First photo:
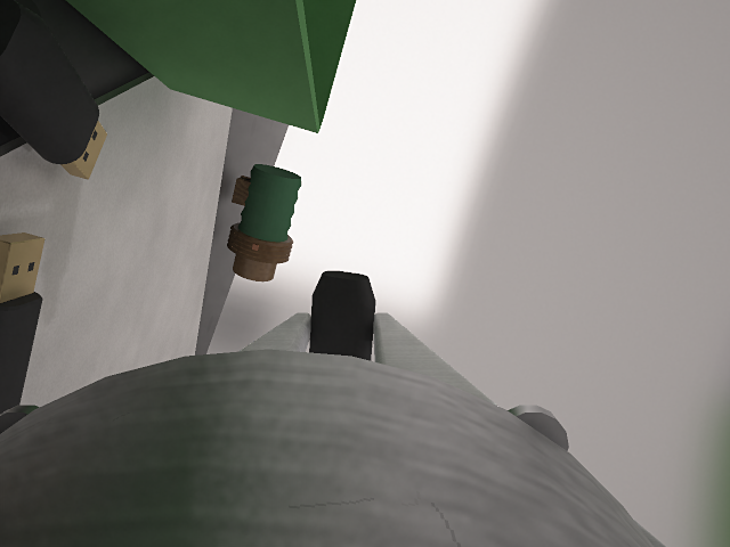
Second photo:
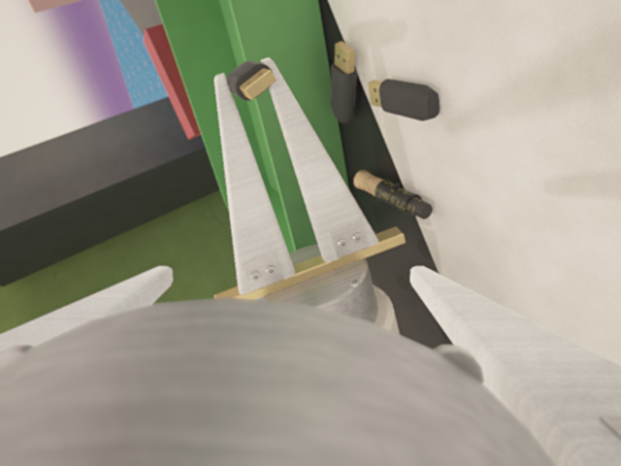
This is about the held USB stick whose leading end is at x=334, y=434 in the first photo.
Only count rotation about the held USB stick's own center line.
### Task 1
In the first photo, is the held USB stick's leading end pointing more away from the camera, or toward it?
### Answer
away

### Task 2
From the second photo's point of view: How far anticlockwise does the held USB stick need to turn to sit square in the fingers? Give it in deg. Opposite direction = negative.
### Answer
-18

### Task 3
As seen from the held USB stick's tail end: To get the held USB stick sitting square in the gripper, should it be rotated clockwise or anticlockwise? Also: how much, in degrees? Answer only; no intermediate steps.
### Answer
anticlockwise, 18 degrees

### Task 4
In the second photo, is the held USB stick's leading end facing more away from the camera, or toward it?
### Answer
toward

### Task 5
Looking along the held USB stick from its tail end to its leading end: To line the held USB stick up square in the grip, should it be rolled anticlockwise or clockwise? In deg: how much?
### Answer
anticlockwise, 18 degrees
